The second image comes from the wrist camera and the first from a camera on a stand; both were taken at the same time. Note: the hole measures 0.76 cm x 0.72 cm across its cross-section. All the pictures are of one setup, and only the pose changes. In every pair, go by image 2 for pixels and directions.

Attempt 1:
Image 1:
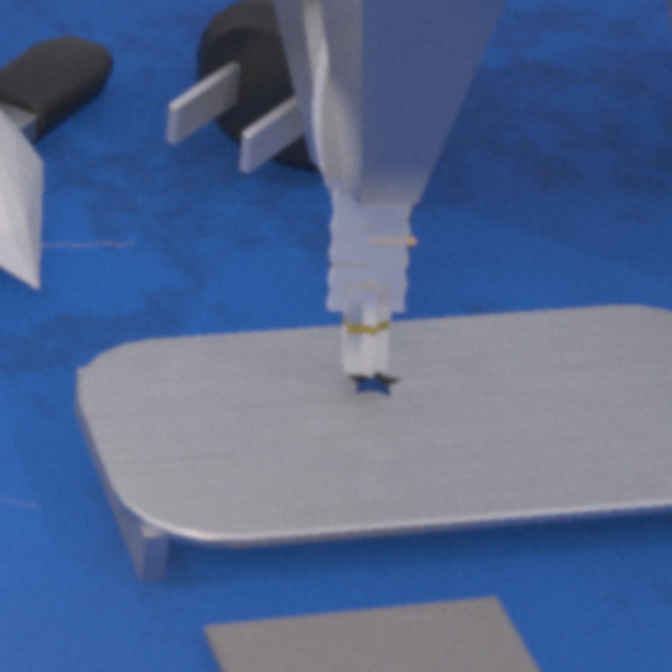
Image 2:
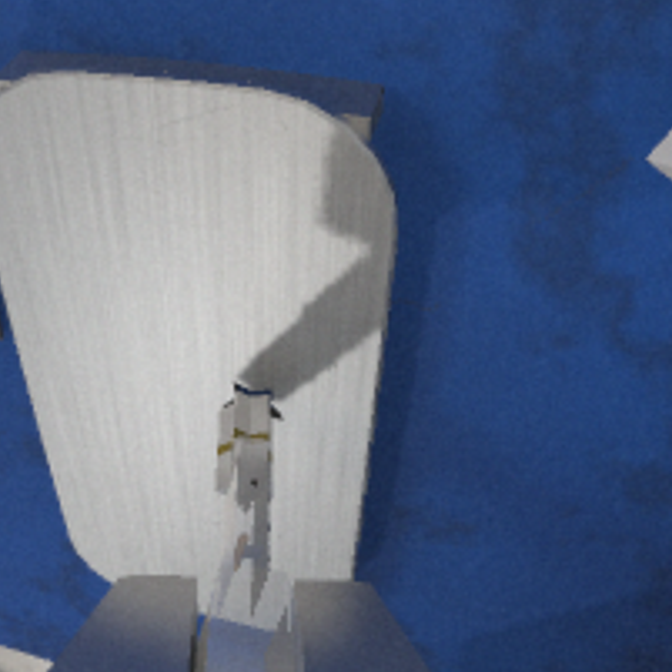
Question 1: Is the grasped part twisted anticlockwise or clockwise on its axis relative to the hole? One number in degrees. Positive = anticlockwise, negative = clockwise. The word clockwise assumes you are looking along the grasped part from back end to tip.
-11.6

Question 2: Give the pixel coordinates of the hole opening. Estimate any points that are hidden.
[253, 405]

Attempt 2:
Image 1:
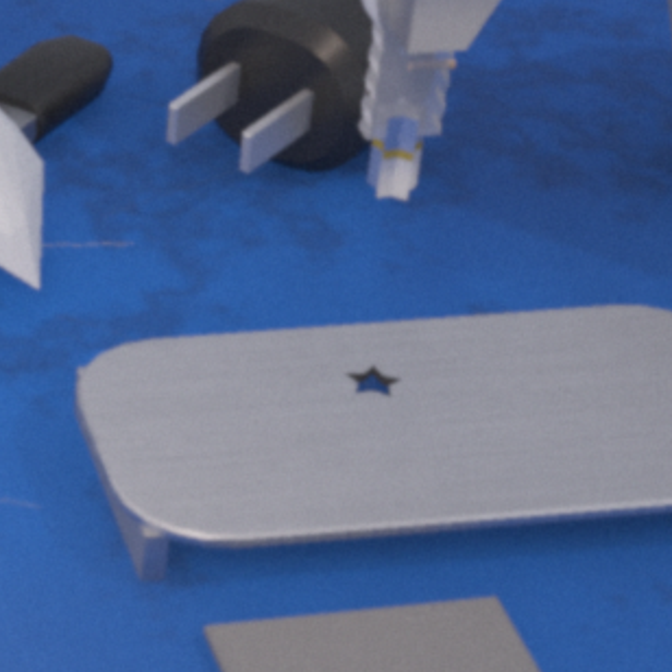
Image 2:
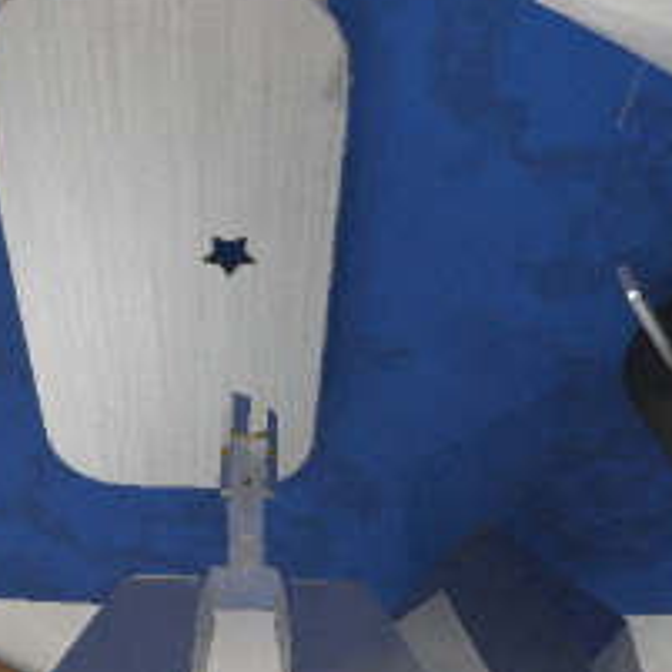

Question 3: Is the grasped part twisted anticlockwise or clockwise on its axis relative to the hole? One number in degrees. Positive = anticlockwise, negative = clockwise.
0.8

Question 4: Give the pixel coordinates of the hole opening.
[229, 254]

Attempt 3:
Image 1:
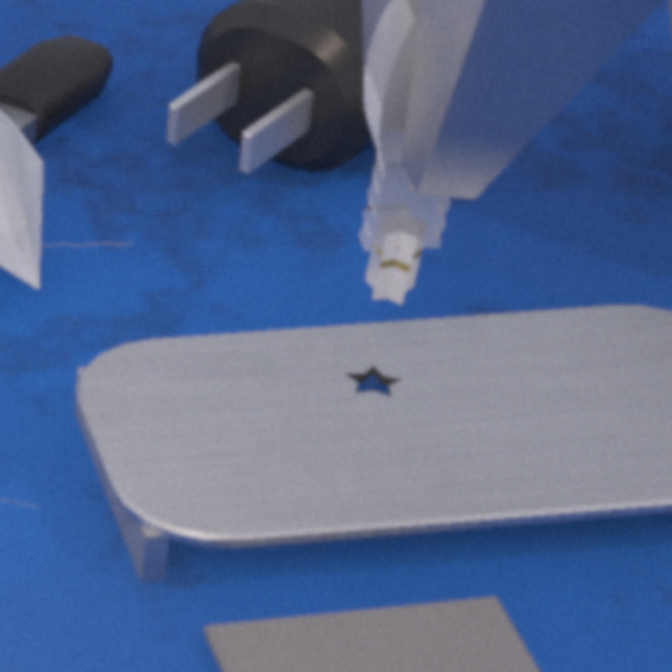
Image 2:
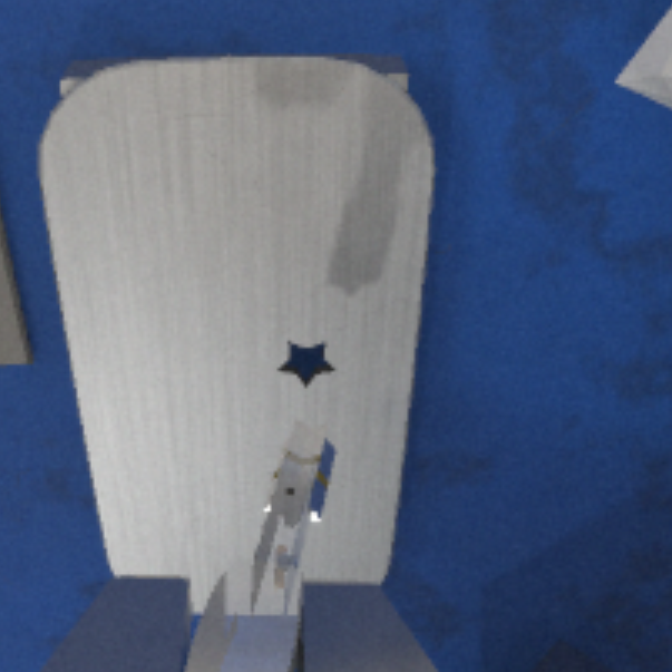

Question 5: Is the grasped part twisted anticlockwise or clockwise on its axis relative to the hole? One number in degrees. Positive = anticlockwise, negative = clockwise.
-2.5

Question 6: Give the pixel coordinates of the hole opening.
[306, 362]

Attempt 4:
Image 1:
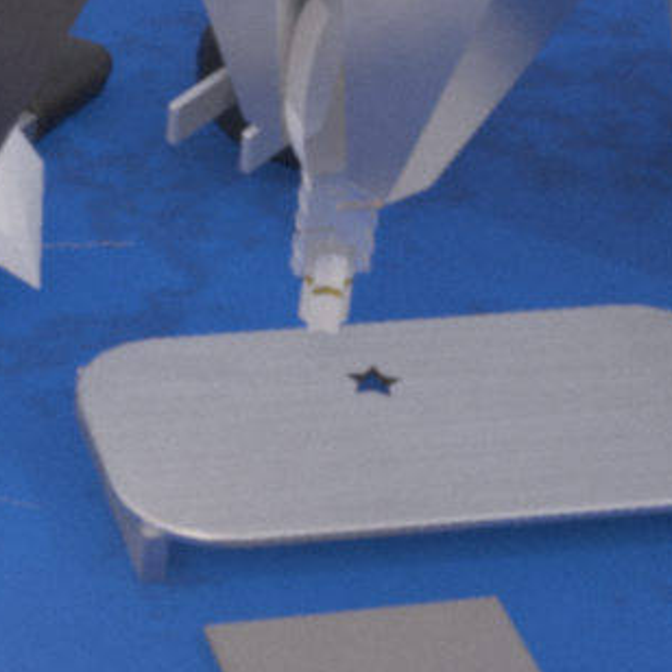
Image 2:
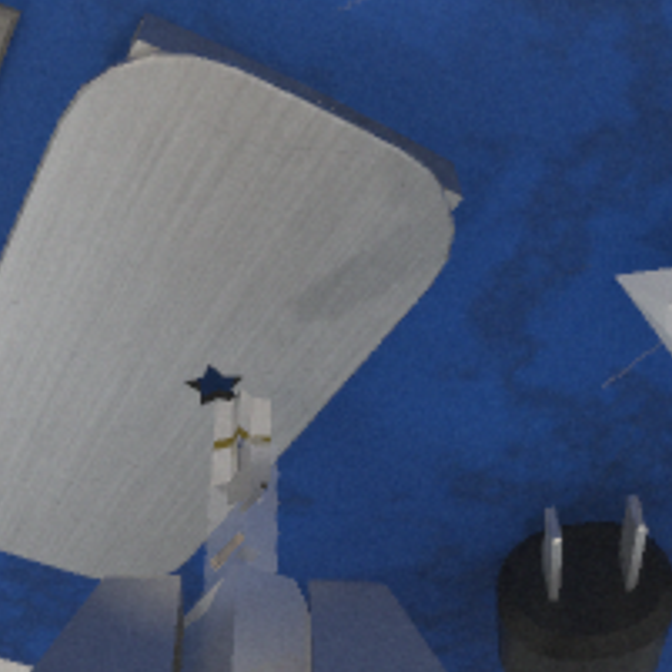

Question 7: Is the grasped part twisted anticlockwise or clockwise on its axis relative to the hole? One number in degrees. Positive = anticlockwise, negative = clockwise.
0.0

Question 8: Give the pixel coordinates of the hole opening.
[215, 386]

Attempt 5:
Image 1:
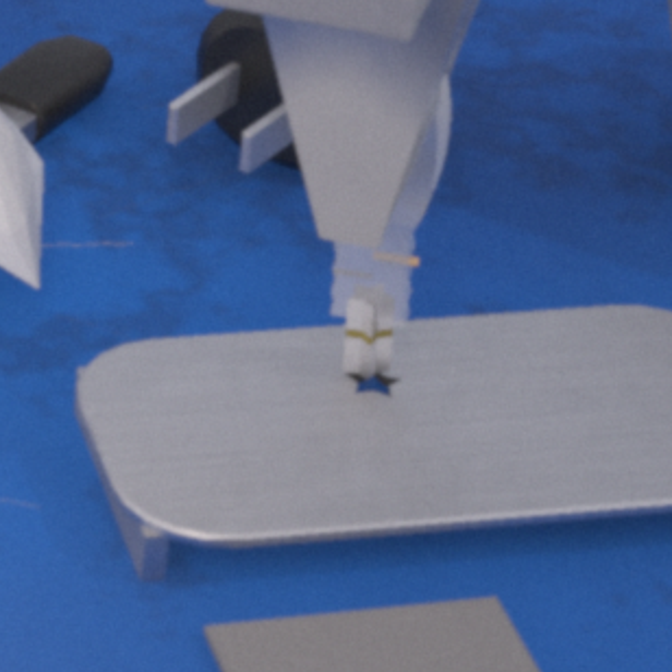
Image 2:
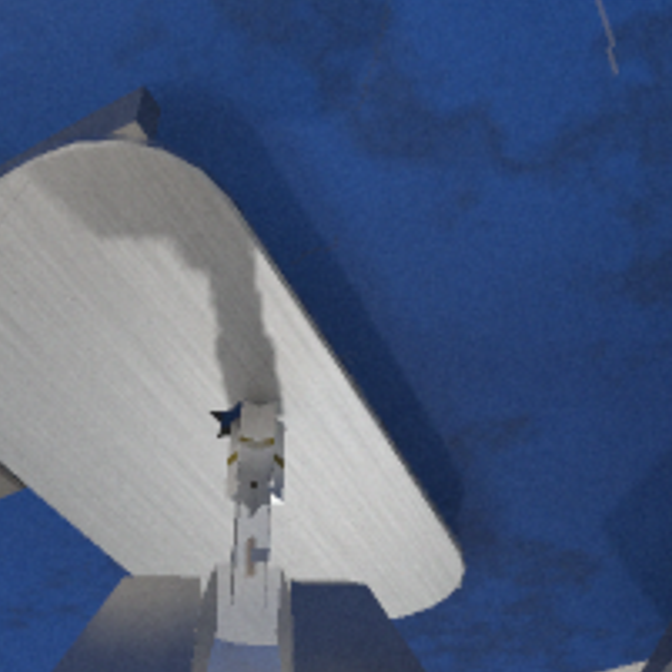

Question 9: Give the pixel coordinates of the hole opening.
[240, 421]

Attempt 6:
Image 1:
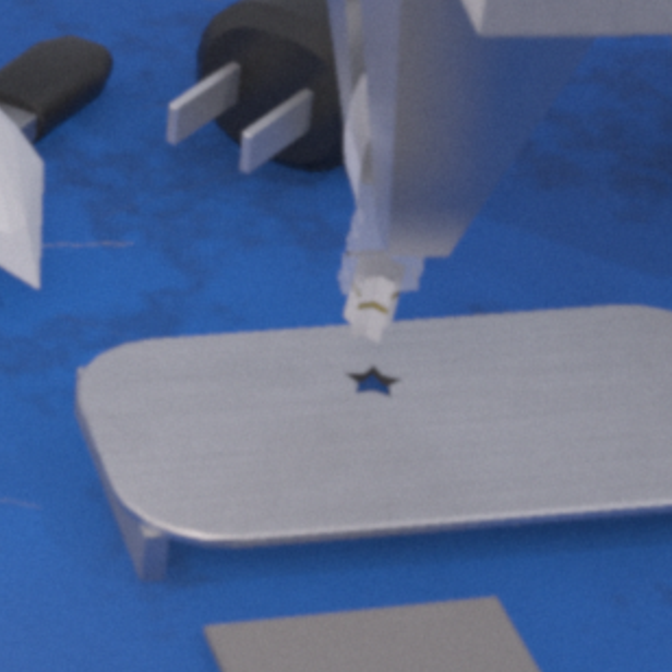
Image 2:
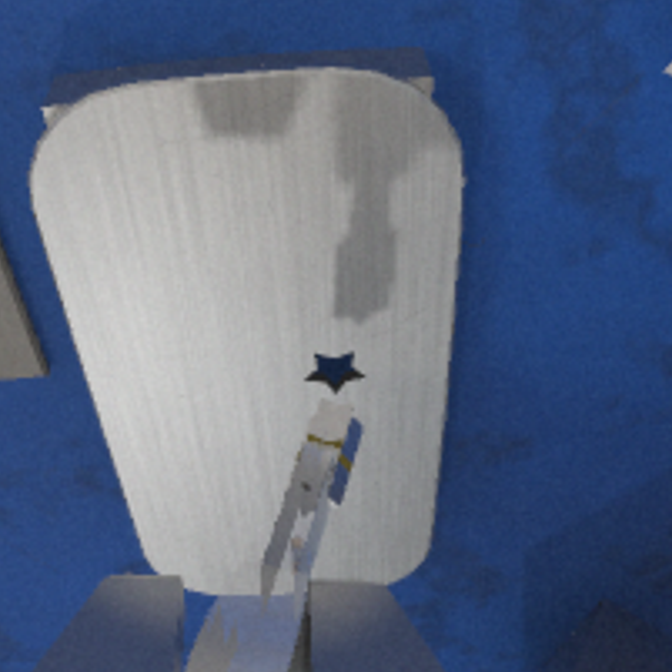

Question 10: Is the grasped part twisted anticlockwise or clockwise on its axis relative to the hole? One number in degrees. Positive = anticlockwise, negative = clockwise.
-3.0

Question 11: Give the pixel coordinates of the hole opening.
[335, 371]
